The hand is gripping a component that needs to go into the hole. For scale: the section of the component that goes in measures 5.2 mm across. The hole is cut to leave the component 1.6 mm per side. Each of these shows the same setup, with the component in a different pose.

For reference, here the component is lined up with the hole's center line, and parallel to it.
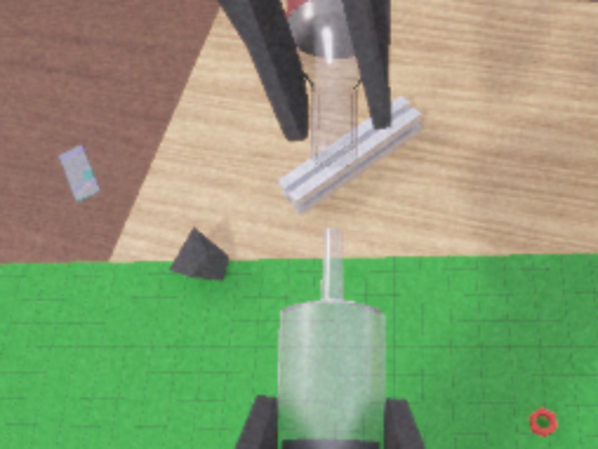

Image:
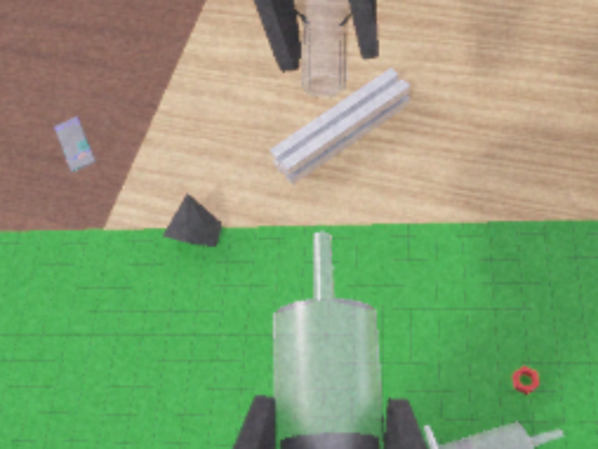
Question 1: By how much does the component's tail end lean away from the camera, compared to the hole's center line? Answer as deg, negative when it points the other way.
-4.7
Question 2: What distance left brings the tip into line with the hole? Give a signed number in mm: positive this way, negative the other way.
0.0
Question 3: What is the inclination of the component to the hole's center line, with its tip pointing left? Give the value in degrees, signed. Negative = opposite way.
3.1
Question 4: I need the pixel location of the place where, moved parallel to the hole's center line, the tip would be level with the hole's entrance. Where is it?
(324, 84)

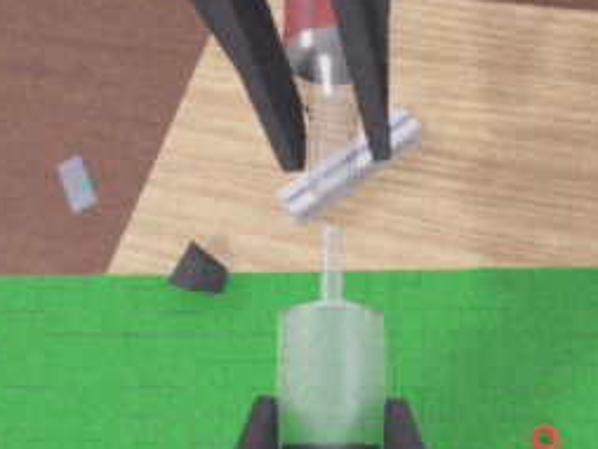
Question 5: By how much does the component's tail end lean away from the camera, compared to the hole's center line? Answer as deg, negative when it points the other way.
3.8
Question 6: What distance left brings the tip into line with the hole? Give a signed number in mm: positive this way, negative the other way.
0.0
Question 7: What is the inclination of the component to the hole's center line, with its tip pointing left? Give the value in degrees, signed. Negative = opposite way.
0.4
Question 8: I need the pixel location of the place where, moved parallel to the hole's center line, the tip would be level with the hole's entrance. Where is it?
(332, 187)

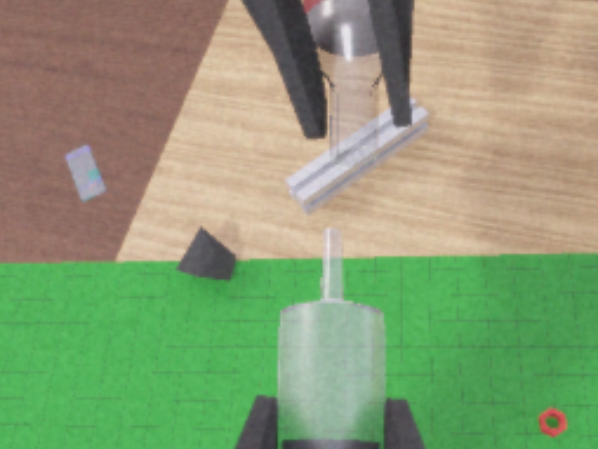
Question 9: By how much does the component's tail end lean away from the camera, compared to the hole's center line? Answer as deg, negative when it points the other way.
0.0
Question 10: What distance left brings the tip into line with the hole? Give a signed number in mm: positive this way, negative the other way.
-4.8
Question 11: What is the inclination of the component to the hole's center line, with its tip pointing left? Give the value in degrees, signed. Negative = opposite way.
0.1
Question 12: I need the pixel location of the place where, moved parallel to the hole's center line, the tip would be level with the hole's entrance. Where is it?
(333, 159)

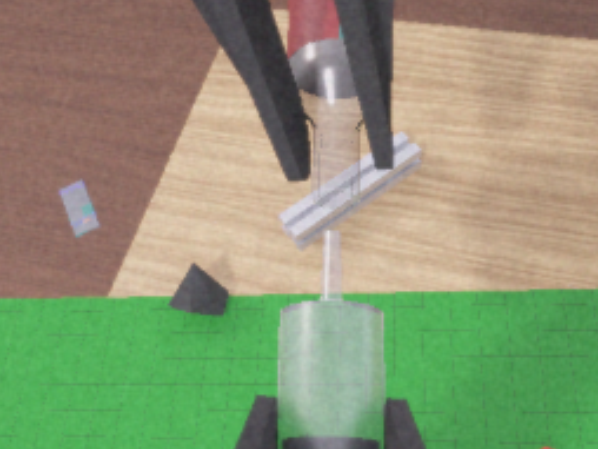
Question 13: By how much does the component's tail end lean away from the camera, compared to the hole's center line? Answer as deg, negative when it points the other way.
0.5
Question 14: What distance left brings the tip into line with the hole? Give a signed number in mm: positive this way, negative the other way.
-0.8
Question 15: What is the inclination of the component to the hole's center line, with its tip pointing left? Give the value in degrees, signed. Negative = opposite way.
0.1
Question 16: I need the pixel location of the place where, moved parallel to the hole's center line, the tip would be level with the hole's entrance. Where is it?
(332, 201)

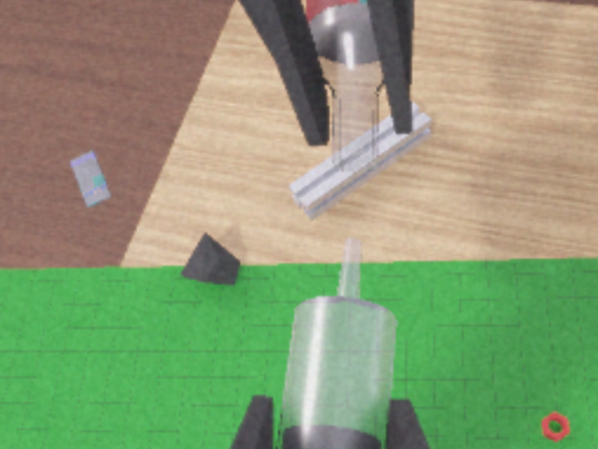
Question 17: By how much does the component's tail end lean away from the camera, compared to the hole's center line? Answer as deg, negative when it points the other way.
-9.4
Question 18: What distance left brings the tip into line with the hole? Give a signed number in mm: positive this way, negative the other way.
-0.4
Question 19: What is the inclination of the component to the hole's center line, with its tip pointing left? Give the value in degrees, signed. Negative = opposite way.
-5.2
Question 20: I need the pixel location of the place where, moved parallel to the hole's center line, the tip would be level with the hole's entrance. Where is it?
(353, 174)

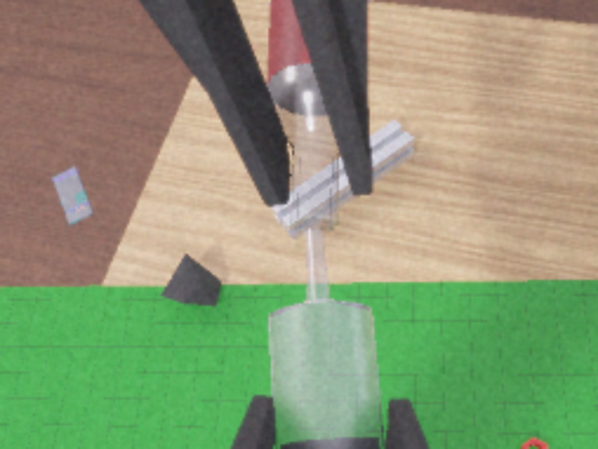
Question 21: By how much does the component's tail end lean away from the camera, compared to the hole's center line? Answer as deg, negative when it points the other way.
-0.6
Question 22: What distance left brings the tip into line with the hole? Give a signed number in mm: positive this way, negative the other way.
-0.1
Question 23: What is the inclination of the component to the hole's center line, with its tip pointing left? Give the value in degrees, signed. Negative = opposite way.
5.1
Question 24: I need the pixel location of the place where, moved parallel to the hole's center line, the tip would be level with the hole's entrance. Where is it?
(314, 219)

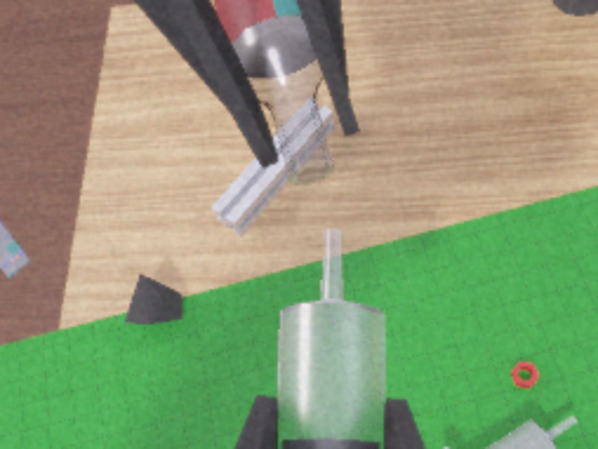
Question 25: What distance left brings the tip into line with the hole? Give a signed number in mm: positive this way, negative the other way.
1.2
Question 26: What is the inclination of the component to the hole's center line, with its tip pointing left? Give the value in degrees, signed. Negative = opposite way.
-15.3
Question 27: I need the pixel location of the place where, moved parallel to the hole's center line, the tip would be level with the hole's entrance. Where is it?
(316, 170)
